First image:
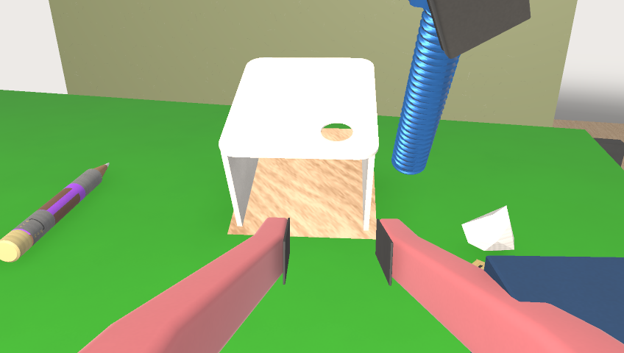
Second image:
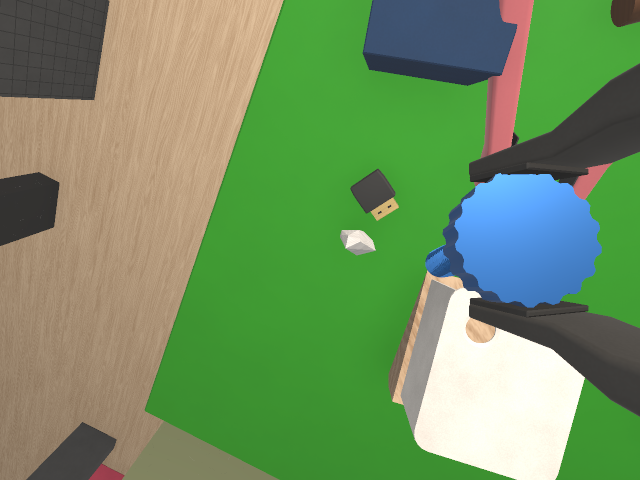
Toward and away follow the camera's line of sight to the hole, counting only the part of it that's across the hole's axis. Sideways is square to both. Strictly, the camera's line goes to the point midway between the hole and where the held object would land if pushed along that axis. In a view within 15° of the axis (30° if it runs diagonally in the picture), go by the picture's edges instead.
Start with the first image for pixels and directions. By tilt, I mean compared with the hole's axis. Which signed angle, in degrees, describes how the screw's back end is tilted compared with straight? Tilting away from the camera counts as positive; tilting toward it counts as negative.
-7°
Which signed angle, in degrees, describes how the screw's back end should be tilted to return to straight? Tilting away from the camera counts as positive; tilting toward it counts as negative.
+7°
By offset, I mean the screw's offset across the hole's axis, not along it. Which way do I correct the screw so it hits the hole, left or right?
left
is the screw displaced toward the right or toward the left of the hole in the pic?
toward the right
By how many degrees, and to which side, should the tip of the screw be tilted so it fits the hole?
3° to the right
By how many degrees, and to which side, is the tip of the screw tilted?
3° to the left
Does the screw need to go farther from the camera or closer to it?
Farther from the camera, by 27.6 mm.
